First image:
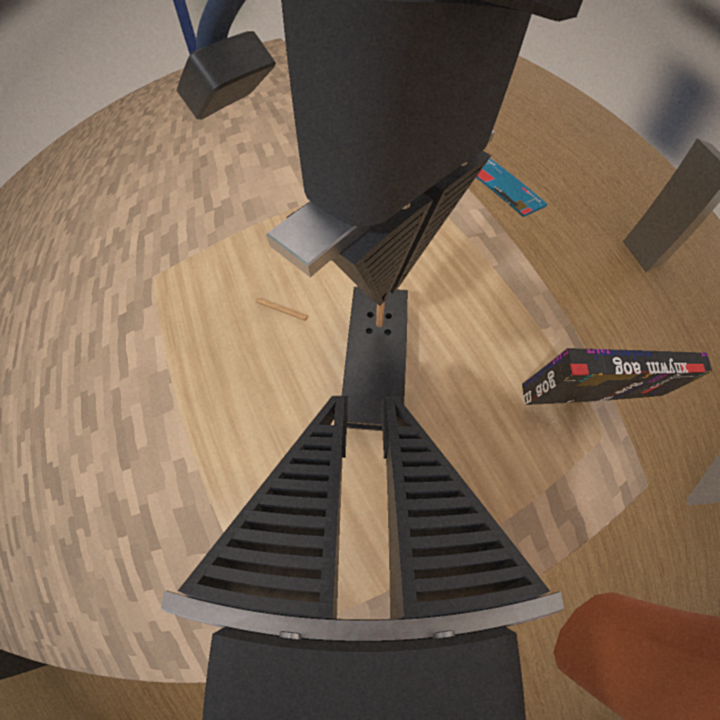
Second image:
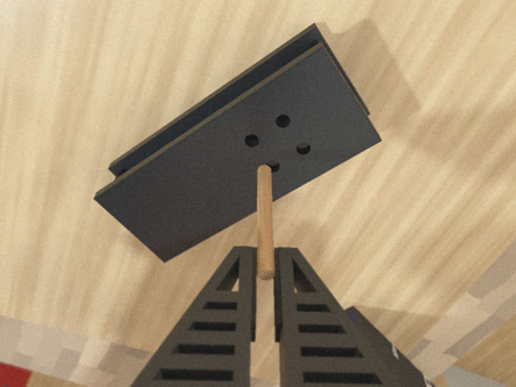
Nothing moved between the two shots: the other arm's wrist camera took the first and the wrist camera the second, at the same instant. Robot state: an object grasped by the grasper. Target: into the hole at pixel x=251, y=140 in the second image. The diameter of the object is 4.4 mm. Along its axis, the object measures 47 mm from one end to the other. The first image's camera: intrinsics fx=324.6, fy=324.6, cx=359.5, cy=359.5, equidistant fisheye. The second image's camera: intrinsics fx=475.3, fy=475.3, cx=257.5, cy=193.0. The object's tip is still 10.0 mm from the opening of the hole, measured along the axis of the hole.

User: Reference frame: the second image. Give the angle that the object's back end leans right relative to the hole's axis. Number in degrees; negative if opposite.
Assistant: 0.0
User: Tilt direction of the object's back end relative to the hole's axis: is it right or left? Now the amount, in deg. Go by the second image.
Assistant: 0.0°
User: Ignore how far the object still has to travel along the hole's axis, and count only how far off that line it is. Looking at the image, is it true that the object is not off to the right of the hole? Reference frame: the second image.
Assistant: No
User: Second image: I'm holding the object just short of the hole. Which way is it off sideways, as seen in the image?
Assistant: Right.
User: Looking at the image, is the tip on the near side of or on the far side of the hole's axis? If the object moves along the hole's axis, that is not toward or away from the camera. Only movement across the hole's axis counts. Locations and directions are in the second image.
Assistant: far side
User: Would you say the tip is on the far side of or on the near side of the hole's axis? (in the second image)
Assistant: far side
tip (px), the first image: [379, 324]
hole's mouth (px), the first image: [368, 330]
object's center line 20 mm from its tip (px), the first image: [380, 307]
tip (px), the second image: [264, 170]
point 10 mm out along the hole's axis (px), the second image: [251, 155]
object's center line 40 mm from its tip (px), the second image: [265, 254]
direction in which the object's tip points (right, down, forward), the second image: [0.00, -0.57, 0.82]
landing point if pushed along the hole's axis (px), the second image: [264, 154]
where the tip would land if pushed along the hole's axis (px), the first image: [379, 331]
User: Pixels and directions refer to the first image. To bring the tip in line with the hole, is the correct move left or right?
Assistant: left
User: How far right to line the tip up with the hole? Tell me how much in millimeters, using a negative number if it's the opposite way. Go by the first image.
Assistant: -7
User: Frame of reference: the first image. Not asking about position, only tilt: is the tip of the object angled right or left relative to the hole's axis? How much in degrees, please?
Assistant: 0.0°
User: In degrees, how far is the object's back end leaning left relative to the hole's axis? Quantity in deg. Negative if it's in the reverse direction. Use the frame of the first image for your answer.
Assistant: 0.0
